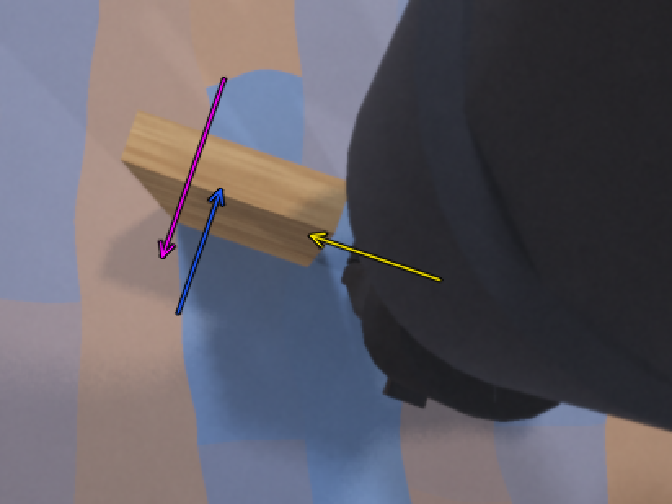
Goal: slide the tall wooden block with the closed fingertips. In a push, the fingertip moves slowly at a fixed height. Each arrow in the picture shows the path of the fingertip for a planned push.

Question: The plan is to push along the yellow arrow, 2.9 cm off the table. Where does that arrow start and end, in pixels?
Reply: From (440, 279) to (311, 235)

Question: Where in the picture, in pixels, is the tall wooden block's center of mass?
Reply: (242, 206)

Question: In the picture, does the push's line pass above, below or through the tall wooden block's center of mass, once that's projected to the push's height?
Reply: Through it

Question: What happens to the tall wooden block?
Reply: It slides along with almost no turn.
